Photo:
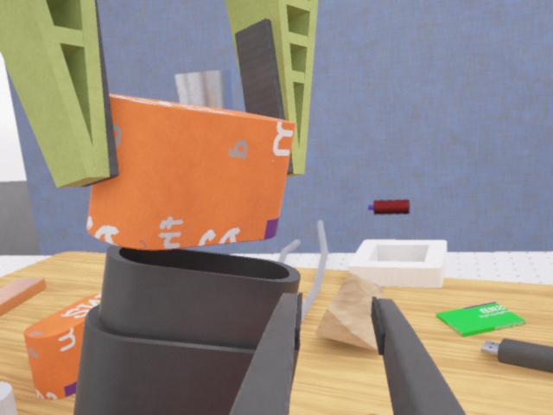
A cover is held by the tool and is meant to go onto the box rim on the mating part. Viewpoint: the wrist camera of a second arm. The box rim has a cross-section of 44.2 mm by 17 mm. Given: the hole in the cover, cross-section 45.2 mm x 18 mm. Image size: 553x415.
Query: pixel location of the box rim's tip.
[206, 261]
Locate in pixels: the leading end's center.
[189, 231]
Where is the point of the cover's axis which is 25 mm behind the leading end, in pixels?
[206, 121]
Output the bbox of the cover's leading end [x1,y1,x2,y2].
[86, 217, 274, 250]
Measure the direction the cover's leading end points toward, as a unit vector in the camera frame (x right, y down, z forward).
[-0.17, 0.97, 0.18]
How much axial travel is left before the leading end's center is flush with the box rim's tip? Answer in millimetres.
6.4 mm
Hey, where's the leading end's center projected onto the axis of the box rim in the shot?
[210, 234]
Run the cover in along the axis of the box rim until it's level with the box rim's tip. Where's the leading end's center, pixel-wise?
[185, 258]
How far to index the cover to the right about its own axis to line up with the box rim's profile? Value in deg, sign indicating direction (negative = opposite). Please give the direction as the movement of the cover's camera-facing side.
-40
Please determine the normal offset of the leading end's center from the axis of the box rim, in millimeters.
4.7 mm
